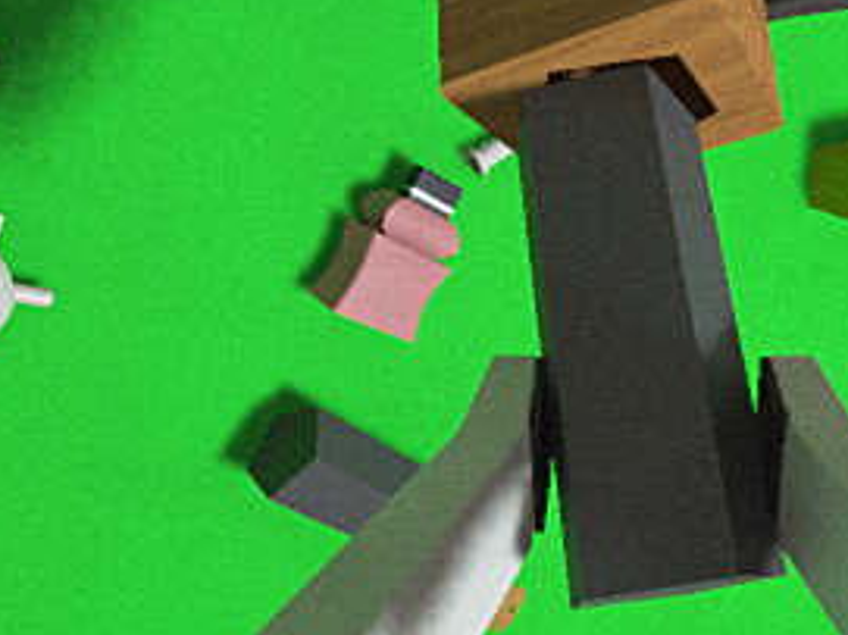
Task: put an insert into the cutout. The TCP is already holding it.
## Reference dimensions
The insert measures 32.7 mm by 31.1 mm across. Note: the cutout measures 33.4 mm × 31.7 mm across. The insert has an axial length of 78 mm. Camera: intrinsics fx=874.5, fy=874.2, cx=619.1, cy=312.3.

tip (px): [599, 123]
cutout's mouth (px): [622, 109]
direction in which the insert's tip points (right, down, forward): [-0.14, -0.93, 0.35]
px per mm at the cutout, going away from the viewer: 3.0
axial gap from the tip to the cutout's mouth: 0.001 m
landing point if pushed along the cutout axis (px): [598, 115]

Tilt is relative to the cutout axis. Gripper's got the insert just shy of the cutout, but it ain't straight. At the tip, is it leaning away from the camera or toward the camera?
Away

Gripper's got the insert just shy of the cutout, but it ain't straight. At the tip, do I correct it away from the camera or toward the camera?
Toward

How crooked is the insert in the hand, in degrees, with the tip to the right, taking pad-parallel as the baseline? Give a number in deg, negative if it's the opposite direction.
-8

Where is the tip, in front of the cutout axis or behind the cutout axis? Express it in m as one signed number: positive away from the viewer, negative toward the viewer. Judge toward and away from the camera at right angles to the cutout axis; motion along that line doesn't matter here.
0.001
